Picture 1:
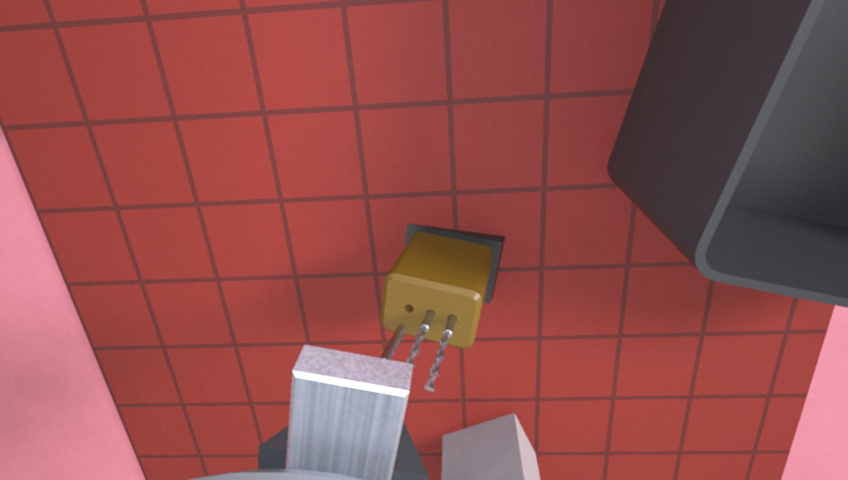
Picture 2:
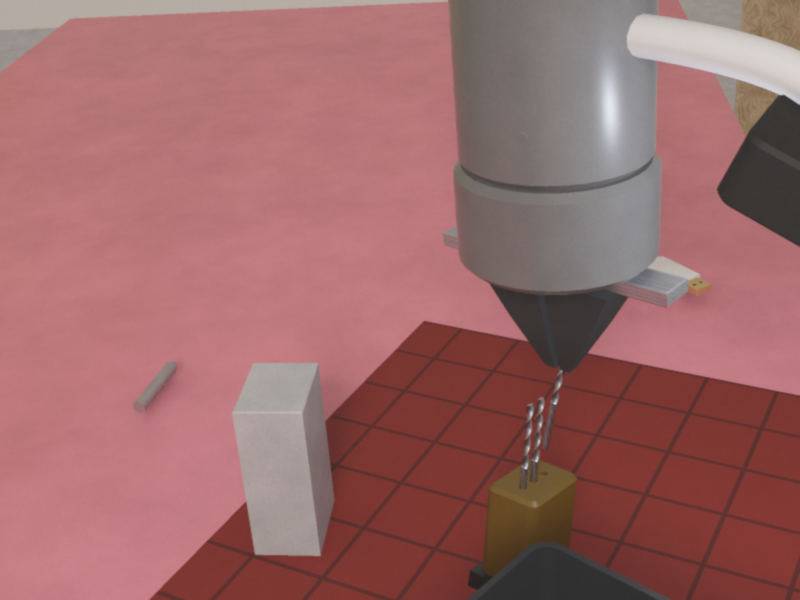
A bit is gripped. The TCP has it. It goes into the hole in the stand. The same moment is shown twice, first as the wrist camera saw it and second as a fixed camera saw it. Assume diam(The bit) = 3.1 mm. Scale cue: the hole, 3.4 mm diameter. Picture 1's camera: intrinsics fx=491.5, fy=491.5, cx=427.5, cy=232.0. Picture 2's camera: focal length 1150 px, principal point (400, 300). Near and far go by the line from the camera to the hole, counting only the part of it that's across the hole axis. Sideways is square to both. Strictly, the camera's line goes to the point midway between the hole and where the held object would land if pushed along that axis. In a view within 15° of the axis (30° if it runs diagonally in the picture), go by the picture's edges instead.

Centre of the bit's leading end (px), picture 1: (402, 327)
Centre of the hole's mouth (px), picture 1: (408, 308)
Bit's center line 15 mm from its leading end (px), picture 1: (389, 350)
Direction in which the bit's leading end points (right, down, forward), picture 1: [0.20, -0.28, 0.94]
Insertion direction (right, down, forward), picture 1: [0.22, -0.37, 0.90]
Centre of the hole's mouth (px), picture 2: (543, 473)
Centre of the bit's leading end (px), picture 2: (544, 448)
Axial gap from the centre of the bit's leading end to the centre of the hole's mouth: 12.2 mm
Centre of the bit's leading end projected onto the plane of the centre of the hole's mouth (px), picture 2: (542, 474)
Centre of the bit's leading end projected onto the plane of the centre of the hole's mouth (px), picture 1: (411, 309)
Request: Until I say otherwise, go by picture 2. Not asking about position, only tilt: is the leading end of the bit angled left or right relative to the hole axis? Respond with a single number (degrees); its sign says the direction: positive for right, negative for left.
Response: -5.0
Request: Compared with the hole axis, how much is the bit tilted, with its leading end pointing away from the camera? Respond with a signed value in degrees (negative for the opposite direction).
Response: 3.1
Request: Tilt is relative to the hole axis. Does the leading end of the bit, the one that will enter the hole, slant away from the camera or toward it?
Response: away
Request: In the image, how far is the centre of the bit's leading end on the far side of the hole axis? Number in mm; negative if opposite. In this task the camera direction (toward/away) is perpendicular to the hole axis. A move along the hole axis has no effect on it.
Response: -0.8
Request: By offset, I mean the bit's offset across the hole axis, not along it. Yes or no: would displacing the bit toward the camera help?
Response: No
